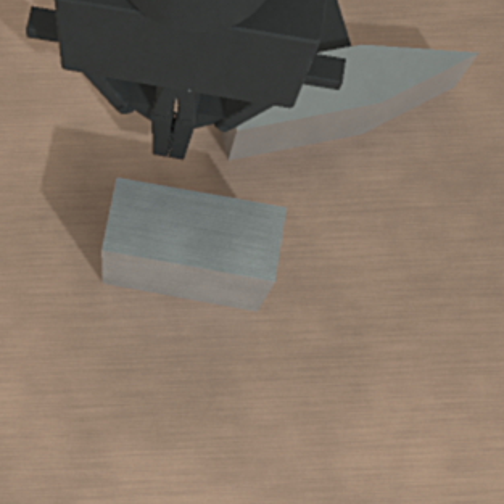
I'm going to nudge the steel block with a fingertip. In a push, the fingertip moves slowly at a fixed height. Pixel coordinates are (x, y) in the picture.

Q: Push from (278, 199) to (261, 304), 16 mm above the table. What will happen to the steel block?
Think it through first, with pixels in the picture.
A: In the picture, it goes mostly down.
The center of mass is at (189, 247). Projected to the push's height, it's at (188, 252).
The push's line passes right of the center of mass.
Pushing down, right of the center of mass, turns it clockwise.
Answer: It slides, and turns clockwise by about 50° (seen from above).
